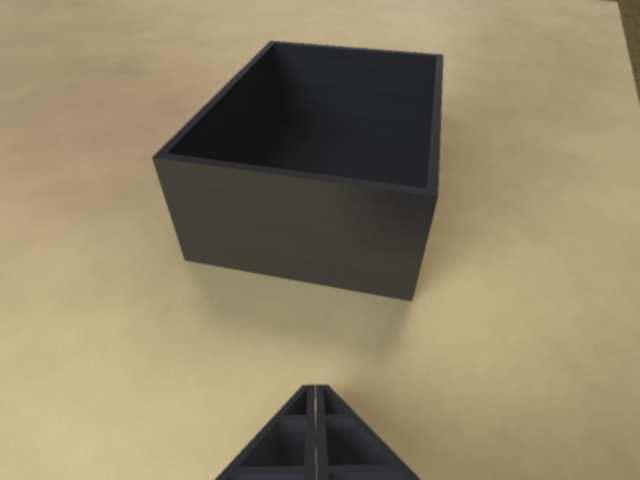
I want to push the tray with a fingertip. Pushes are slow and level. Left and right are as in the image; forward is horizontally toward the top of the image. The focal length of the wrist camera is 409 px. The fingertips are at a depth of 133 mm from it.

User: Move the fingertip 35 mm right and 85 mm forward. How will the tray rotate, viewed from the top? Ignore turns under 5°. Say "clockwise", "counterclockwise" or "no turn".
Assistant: counterclockwise

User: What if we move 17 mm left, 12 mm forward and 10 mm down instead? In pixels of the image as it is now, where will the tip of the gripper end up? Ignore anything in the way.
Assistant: [268, 389]
